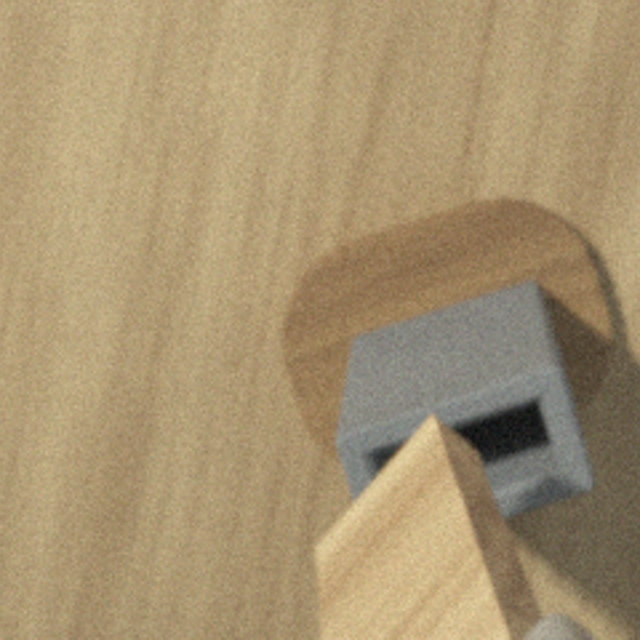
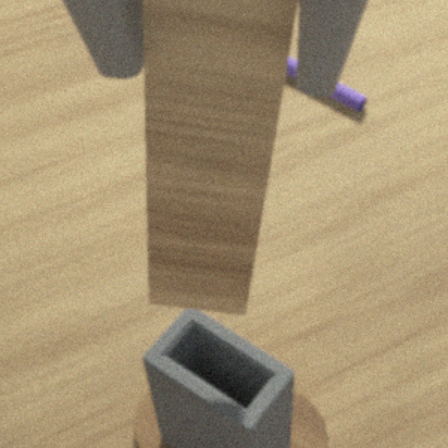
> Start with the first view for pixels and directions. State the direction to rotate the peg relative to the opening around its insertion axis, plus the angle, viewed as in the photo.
clockwise, 30.3°

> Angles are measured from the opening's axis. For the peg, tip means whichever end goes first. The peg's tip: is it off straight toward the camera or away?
Away, by 2.6°.

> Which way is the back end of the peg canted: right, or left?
It's canted right.

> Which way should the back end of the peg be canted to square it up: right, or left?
It should be canted left.

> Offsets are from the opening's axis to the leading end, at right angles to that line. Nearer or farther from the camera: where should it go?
farther

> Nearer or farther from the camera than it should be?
nearer

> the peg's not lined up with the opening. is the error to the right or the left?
to the left

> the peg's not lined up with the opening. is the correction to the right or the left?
to the right
